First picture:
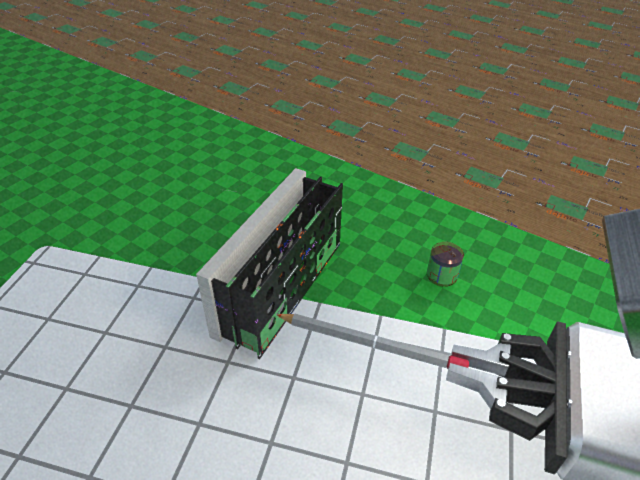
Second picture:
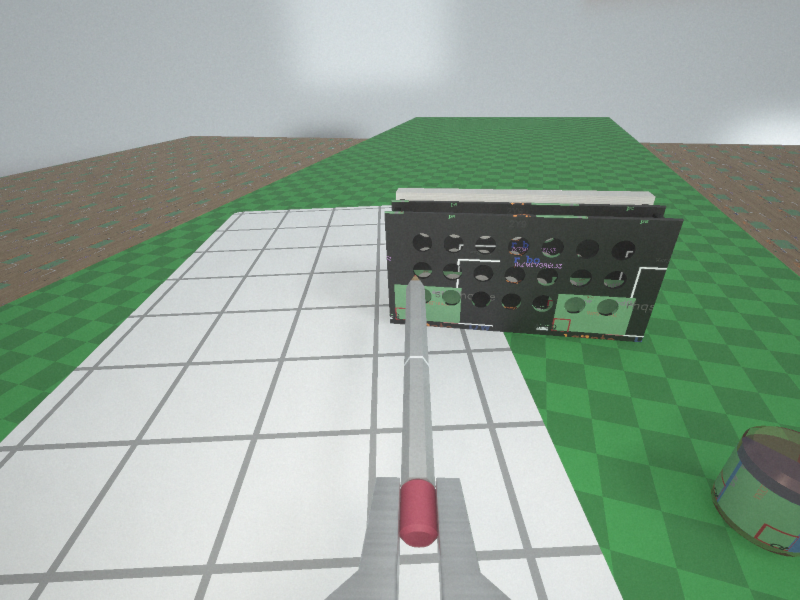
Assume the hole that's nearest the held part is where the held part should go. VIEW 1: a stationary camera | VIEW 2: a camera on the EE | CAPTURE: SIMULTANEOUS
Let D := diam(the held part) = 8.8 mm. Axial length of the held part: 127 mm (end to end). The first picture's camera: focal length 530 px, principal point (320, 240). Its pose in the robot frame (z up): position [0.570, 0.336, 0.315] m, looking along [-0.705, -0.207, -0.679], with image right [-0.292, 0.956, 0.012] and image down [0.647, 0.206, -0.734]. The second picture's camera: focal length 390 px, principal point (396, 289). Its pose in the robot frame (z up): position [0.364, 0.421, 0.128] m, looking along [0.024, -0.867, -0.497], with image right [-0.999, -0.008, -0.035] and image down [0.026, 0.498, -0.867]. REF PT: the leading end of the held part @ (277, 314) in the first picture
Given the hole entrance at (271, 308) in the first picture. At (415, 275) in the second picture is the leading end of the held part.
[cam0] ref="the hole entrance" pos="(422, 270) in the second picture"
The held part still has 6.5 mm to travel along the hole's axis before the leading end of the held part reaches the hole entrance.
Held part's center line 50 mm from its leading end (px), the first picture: (348, 334)
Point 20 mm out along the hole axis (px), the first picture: (296, 319)
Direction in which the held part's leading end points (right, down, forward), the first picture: [-0.95, -0.22, 0.22]
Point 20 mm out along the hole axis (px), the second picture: (417, 289)
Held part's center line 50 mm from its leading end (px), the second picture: (416, 335)
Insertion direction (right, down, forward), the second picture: [0.18, -0.49, 0.85]
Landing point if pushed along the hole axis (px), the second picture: (416, 270)
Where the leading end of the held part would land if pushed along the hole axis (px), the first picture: (268, 311)
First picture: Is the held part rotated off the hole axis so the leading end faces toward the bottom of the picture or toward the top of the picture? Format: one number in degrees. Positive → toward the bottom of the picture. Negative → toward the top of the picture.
7
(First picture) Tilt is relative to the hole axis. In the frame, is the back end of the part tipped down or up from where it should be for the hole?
up
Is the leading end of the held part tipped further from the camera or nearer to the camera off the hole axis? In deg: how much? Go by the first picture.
Nearer, 5°
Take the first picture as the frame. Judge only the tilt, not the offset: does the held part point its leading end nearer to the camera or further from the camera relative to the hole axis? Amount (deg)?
Nearer, 5°
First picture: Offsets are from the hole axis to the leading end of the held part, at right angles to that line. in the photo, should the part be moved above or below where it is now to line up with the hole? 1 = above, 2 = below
1
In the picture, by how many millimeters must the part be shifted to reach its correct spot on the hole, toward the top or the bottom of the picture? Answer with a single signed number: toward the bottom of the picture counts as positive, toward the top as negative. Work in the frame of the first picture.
-2.3 mm
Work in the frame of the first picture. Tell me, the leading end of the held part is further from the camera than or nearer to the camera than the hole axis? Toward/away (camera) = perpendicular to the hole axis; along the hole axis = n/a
Nearer
